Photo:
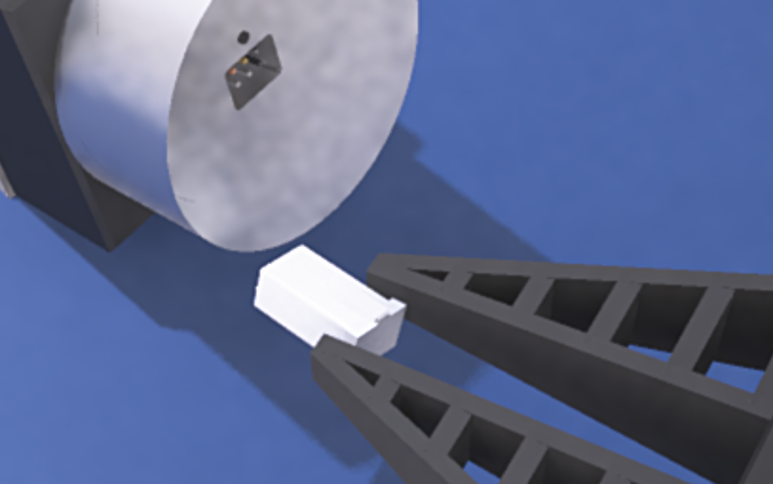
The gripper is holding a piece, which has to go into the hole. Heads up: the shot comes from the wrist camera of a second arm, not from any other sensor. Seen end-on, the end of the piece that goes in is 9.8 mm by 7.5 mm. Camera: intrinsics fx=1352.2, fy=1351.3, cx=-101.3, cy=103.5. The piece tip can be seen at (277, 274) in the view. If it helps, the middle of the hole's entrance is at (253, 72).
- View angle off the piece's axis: 65°
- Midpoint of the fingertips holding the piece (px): (346, 315)

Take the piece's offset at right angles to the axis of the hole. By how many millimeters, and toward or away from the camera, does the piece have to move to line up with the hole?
19.5 mm toward the camera.

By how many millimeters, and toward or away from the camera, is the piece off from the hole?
19.5 mm away from the camera.

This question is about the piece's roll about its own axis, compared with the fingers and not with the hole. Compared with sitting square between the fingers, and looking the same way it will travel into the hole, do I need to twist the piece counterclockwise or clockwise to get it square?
counterclockwise

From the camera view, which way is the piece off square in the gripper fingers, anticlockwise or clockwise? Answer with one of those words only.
clockwise

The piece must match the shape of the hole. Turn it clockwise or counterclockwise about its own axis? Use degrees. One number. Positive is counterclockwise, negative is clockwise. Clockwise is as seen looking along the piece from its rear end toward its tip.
21

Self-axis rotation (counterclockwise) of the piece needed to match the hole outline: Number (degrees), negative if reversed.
21
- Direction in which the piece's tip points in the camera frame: [-0.60, -0.45, 0.66]

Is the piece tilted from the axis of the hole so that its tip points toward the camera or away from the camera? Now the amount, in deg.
Toward, 9°

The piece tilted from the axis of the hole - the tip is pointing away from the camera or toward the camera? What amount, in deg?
Toward, 9°

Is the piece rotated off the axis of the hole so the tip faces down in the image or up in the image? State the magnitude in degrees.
Up, 5°

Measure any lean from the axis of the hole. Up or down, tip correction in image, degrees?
Down 5°
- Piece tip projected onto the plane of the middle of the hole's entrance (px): (249, 259)
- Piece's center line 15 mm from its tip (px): (359, 330)
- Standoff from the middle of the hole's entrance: 5.8 mm
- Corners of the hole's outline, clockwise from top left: (223, 73), (270, 31), (283, 71), (236, 113)
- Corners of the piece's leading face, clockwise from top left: (260, 268), (302, 243), (294, 280), (252, 306)
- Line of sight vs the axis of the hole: 52°
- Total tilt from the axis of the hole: 10°
